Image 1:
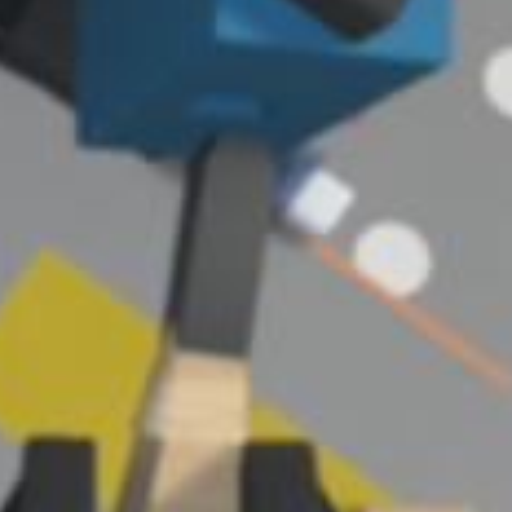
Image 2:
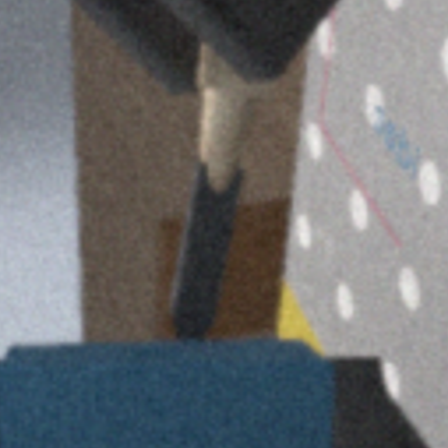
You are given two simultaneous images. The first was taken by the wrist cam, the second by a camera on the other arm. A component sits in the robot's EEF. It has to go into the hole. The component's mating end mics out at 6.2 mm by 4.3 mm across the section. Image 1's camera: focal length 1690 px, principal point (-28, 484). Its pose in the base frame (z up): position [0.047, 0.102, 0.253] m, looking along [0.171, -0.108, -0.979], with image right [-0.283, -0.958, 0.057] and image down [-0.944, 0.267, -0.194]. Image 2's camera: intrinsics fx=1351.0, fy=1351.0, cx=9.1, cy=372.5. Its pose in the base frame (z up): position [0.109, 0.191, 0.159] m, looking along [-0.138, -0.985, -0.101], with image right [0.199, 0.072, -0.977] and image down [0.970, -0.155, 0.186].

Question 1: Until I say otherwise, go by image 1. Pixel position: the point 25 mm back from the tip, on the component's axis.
(188, 445)
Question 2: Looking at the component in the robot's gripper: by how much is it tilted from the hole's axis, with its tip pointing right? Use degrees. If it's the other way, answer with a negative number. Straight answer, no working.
+8
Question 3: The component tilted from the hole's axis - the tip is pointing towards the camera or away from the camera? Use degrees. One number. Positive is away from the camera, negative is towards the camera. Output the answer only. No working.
-8
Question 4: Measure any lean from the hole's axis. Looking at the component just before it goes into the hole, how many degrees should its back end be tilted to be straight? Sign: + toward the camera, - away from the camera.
+8°
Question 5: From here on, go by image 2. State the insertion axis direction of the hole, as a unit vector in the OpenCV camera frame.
[0.03, 0.99, 0.15]
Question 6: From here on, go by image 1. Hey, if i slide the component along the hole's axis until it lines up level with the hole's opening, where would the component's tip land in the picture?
(237, 120)
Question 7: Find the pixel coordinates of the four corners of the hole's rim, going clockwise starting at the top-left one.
(180, 112), (204, 95), (286, 104), (260, 120)
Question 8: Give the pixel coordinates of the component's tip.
(237, 138)
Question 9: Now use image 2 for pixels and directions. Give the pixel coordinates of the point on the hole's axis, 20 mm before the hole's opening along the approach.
(154, 150)
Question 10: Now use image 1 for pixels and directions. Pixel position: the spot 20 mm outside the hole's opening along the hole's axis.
(228, 361)
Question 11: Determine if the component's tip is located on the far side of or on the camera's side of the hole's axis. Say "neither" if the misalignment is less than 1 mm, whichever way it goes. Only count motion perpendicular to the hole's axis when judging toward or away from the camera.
far side
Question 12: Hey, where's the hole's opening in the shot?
(232, 108)
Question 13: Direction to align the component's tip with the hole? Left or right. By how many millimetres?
left, 0.4 mm
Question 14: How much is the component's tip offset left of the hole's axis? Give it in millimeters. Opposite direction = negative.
-0.4
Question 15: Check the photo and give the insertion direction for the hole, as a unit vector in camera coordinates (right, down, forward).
[0.03, -1.00, 0.05]
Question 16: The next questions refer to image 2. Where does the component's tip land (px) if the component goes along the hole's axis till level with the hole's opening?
(188, 350)
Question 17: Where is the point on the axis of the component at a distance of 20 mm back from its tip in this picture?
(225, 137)
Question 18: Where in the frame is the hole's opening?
(156, 353)
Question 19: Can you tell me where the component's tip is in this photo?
(187, 336)
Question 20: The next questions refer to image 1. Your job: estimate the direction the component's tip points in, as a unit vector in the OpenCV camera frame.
[0.14, -0.98, -0.11]
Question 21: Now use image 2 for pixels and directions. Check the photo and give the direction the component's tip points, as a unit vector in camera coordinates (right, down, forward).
[-0.15, 0.96, 0.23]
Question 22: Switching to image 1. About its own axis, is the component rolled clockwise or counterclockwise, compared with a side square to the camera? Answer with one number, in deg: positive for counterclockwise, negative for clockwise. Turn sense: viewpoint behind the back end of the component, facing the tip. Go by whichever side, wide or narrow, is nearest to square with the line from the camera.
-22
